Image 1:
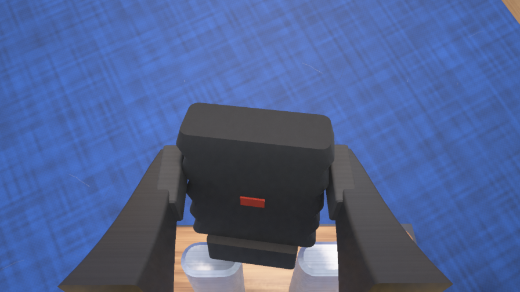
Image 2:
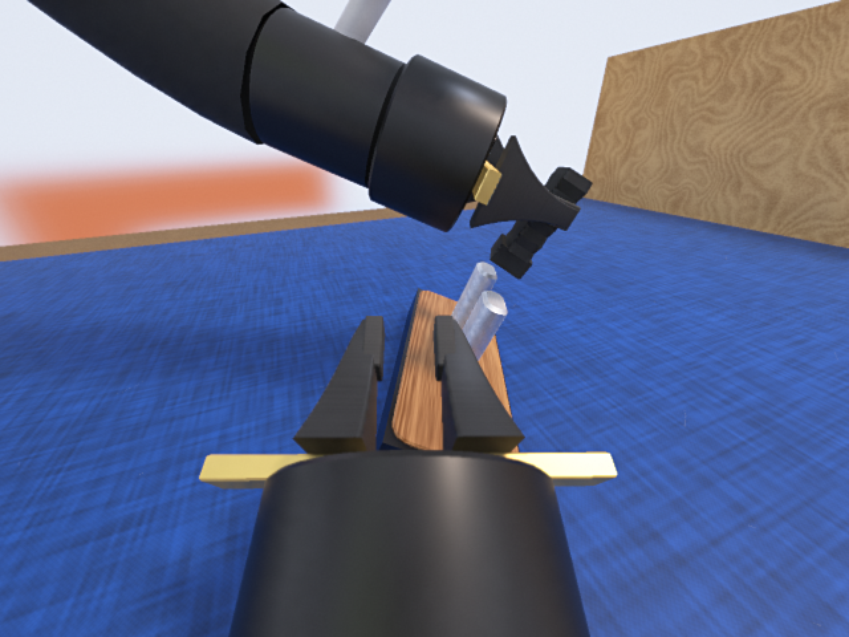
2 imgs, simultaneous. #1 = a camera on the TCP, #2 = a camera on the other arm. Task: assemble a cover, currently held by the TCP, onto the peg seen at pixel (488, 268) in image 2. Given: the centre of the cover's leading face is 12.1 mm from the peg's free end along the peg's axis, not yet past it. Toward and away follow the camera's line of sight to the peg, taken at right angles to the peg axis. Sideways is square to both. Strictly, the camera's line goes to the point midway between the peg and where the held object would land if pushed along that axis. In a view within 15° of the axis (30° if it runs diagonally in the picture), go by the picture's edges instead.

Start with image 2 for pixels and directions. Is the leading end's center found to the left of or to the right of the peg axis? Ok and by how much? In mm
7 mm right
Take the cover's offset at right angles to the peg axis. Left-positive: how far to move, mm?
7 mm
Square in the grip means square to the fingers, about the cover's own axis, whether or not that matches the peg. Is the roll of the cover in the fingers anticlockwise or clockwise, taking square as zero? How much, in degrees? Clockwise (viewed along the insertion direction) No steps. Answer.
9° clockwise
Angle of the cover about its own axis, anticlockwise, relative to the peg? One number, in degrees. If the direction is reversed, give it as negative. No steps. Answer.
-9
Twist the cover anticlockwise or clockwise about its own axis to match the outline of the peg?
Anticlockwise
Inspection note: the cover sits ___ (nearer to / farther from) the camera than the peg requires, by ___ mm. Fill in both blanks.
Nearer to, 16 mm
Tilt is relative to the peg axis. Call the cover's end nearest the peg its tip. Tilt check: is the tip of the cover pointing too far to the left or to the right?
left
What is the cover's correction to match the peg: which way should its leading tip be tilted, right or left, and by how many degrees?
Right, 9 degrees
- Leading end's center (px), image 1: [255, 238]
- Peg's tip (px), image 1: [210, 257]
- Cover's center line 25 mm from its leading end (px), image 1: [255, 197]
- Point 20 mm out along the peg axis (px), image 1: [205, 238]
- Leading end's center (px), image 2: [504, 262]
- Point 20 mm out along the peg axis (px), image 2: [502, 240]
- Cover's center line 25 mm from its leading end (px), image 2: [532, 226]
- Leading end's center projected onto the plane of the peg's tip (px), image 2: [494, 280]
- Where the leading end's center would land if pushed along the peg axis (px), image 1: [255, 250]
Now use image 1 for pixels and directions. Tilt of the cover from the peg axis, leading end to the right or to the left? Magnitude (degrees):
2° left
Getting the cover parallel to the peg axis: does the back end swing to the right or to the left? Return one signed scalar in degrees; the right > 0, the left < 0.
-2
